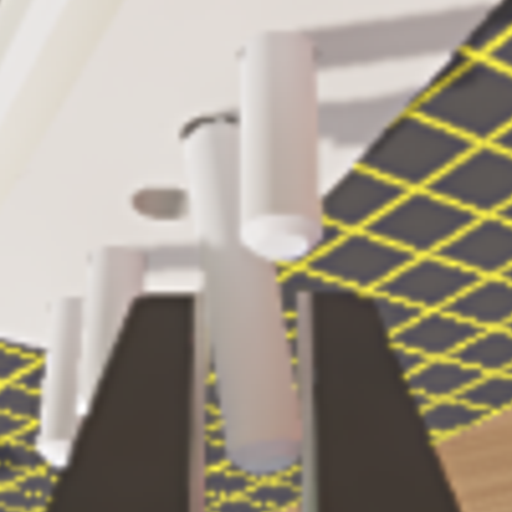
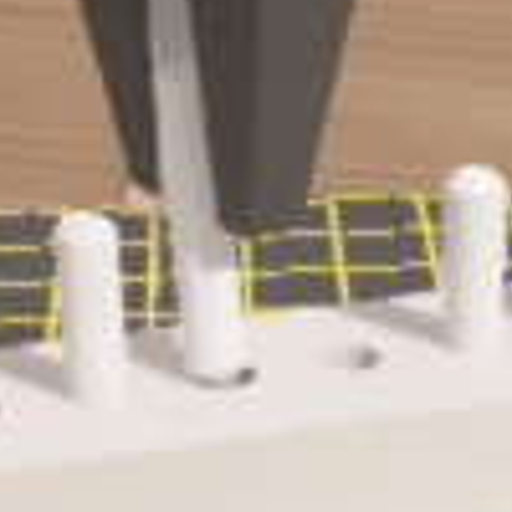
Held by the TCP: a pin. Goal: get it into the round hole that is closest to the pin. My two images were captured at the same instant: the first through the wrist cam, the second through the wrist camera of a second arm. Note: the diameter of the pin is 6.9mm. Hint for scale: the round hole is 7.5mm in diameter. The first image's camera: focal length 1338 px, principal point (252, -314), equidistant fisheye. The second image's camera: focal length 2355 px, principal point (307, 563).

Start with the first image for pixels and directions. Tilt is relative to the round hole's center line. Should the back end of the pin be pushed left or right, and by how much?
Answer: Left, 8°
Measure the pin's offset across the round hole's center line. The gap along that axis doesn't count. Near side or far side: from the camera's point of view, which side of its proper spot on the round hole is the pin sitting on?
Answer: Near side
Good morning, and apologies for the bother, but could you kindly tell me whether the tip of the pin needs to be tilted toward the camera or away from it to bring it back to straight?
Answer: Away
